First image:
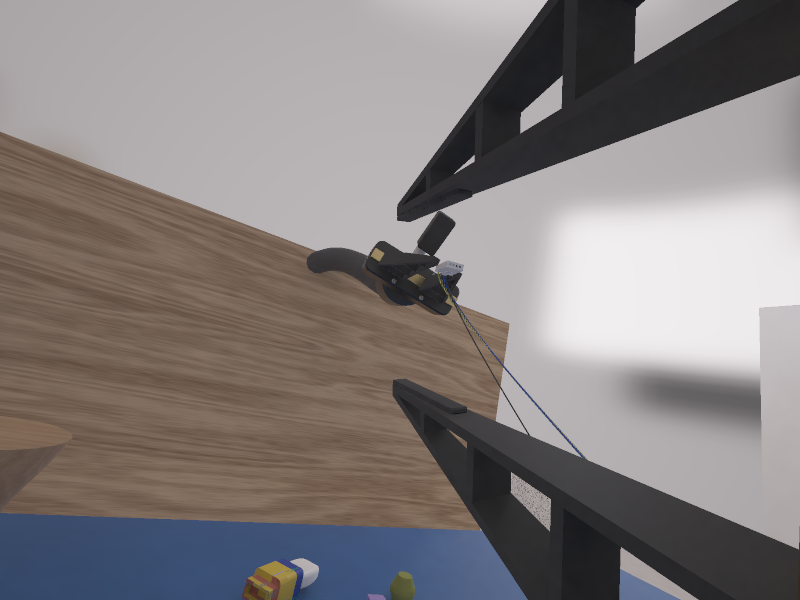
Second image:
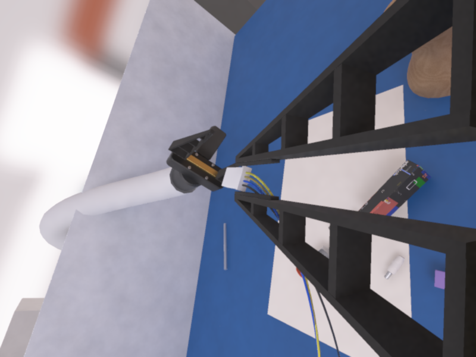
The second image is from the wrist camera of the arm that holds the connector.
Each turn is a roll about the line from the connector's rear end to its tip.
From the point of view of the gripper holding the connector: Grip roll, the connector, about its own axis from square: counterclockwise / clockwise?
Clockwise

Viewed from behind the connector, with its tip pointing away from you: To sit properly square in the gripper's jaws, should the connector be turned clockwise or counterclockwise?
Counterclockwise

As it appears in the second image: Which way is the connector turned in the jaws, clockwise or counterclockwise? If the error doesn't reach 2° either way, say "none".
Clockwise

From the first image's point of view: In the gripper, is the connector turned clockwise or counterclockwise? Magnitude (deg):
16° counterclockwise
